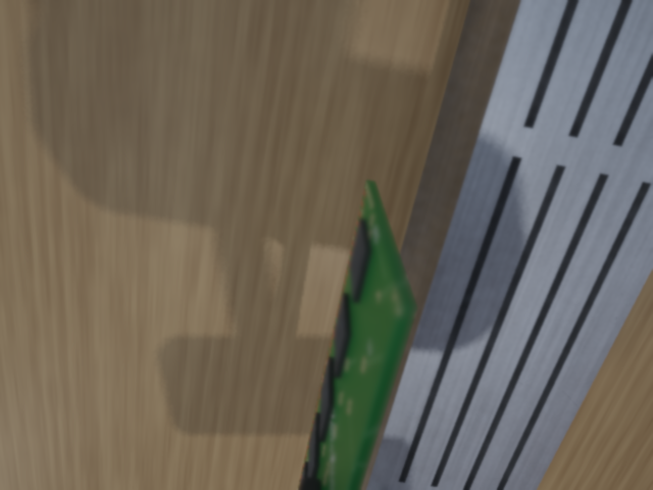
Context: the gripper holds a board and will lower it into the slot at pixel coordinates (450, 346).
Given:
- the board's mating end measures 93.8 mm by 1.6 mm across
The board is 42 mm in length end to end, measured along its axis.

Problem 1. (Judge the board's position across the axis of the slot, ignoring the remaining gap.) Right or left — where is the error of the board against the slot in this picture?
Left

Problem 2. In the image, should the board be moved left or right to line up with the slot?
Right

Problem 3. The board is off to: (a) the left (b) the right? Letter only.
a

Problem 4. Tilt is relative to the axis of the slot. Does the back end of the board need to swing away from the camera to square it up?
No
